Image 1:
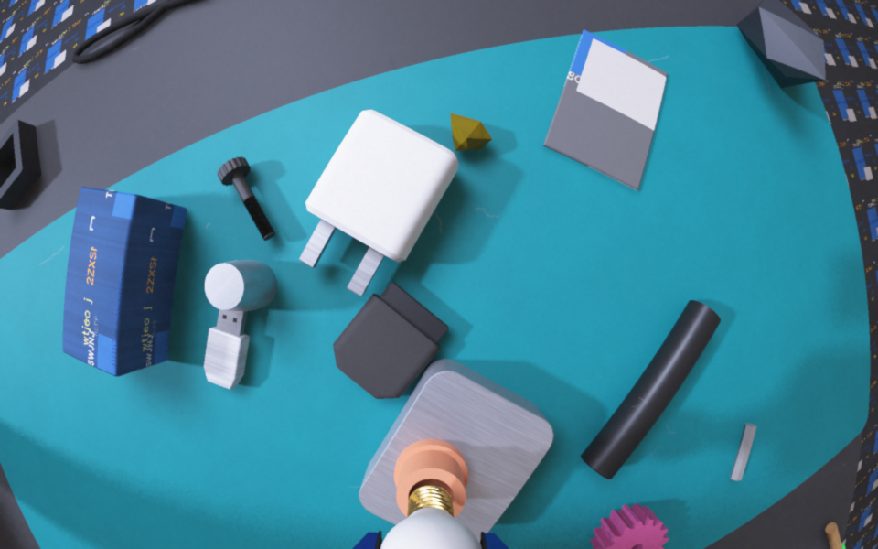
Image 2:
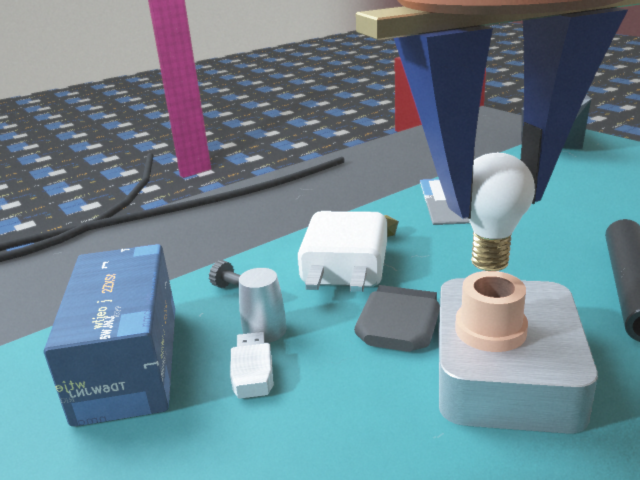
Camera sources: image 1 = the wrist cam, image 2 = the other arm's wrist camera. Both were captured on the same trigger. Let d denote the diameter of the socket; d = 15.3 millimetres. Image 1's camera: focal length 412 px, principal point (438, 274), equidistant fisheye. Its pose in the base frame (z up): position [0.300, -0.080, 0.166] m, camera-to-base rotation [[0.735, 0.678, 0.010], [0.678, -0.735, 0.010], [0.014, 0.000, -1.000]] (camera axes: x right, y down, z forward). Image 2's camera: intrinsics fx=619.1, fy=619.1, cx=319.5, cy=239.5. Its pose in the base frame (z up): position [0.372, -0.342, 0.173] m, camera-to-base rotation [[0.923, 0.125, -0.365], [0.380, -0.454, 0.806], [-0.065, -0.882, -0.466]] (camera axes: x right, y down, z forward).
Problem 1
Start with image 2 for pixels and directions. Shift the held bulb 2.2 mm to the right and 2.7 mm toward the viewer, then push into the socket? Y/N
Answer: Yes. It's already straight, so go ahead.
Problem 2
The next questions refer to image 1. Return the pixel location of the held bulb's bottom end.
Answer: (430, 502)
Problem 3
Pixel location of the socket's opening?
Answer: (431, 497)
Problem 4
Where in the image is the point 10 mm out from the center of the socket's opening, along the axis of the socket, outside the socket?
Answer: (430, 513)
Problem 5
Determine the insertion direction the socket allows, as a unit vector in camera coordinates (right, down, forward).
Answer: [-0.01, 0.00, 1.00]
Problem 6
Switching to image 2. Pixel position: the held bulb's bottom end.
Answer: (489, 262)
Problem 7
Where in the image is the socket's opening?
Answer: (494, 286)
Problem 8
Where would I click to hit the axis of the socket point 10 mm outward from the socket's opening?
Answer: (495, 264)
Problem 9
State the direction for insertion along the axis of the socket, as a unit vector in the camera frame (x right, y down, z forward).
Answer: [0.06, 0.88, 0.47]
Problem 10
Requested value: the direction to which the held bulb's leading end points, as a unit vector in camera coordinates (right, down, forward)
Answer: [0.05, 0.88, 0.46]
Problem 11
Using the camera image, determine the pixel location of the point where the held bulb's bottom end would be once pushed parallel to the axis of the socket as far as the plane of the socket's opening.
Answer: (488, 282)
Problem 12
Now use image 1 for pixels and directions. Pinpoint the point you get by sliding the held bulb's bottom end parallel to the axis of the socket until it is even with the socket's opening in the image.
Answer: (430, 489)
